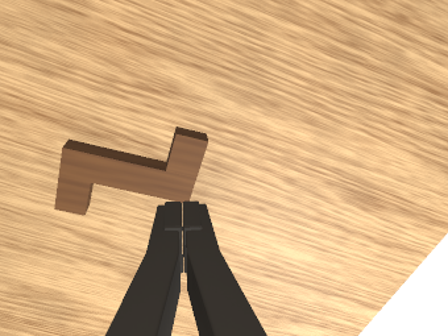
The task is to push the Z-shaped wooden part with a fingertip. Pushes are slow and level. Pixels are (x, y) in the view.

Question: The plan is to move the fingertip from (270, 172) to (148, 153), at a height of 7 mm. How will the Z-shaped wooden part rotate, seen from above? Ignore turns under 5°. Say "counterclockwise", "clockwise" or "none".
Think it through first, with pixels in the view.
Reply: In the view, it goes mostly left.
The center of mass is at (129, 172).
The push's line passes above the center of mass.
Pushing left, above the center of mass, turns it counterclockwise.
Answer: counterclockwise
